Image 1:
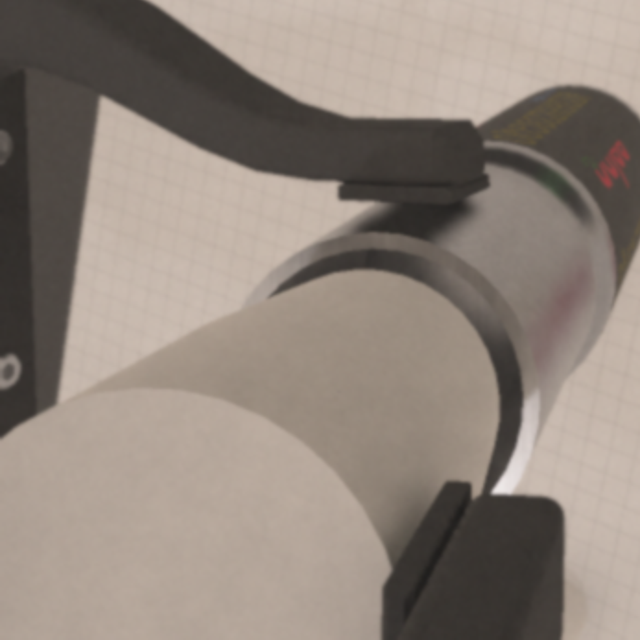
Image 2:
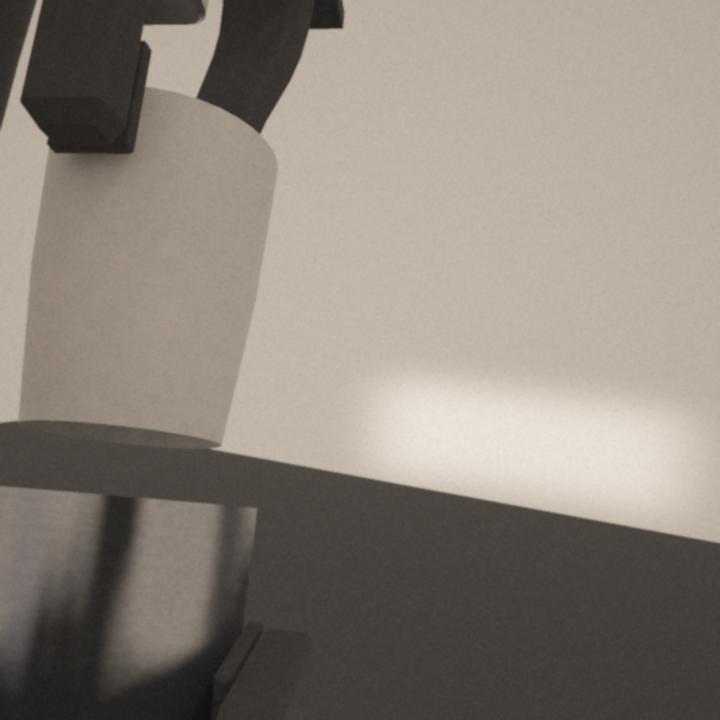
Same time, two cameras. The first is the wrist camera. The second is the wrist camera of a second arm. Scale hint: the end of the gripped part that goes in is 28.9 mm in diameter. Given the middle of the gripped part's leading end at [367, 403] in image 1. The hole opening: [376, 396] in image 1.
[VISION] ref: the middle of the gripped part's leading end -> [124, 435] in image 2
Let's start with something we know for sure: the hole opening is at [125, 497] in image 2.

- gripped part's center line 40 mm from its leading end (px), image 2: [169, 155]
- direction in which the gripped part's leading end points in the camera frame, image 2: [-0.08, 0.97, -0.23]
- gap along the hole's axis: 7.6 mm
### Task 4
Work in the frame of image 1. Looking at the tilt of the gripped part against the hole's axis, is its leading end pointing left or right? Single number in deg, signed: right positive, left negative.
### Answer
0
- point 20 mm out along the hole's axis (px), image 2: [150, 340]
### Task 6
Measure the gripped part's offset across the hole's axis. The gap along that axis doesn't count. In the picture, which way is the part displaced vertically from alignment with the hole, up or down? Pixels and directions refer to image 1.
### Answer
Up
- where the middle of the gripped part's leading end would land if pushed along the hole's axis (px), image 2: [114, 496]
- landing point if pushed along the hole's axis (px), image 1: [391, 375]
